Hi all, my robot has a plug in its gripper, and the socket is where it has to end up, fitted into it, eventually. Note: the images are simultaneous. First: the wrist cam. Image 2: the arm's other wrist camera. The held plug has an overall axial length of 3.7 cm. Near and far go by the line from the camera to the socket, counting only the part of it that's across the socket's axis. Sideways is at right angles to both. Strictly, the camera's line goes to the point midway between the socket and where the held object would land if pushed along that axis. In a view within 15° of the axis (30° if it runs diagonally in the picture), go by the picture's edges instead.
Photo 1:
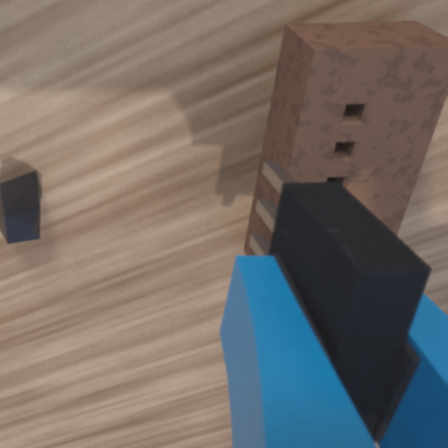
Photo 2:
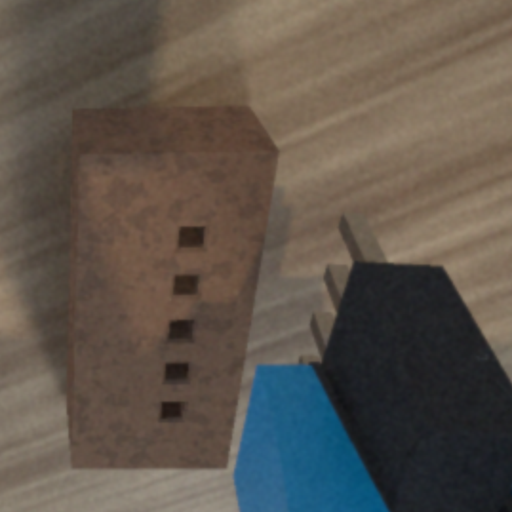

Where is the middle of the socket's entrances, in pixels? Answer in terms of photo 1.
(335, 185)

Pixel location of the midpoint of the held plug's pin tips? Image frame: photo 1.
(256, 239)

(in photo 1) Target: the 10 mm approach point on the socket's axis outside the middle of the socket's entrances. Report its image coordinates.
(357, 216)

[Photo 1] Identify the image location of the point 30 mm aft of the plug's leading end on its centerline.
(333, 354)

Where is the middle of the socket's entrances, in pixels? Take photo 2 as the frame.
(181, 331)

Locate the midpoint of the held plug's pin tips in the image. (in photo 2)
(320, 318)

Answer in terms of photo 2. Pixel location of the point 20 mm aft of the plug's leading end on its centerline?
(363, 437)

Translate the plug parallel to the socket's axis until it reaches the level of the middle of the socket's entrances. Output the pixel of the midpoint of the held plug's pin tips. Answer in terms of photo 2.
(304, 287)

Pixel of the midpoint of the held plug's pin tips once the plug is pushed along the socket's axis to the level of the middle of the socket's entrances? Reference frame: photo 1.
(246, 217)

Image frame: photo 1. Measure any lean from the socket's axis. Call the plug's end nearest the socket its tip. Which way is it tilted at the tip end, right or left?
left

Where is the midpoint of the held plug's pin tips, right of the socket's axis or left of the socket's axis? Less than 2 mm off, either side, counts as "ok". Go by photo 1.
Left

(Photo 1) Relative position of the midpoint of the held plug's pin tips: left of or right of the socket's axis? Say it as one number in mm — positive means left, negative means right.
18.0

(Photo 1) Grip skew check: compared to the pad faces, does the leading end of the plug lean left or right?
Left

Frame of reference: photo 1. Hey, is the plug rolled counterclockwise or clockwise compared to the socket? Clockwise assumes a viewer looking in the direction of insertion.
Clockwise

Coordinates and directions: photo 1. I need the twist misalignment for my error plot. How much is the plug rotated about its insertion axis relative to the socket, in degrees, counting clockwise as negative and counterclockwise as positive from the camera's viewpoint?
-2°

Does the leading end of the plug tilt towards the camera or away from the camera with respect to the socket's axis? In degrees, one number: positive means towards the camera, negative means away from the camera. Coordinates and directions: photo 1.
-1

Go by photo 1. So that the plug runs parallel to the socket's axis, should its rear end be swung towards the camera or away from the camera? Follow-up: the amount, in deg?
Away, 1°

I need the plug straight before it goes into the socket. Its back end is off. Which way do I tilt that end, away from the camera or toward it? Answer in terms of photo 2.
Toward the camera.

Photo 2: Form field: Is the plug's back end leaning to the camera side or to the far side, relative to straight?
The back end leans 2° to the far side.

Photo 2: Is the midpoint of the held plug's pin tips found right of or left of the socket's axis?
Right

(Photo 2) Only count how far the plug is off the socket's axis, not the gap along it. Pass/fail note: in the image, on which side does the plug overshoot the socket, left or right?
Right
